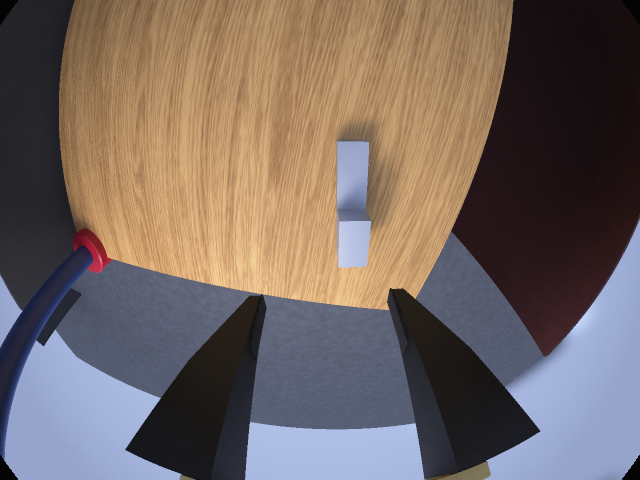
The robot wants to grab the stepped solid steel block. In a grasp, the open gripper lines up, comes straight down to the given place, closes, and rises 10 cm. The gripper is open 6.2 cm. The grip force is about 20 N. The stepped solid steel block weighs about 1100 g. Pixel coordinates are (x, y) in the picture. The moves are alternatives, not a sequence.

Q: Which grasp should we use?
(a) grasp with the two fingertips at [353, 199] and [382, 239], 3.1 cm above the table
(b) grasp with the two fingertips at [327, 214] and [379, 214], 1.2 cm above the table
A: (b)
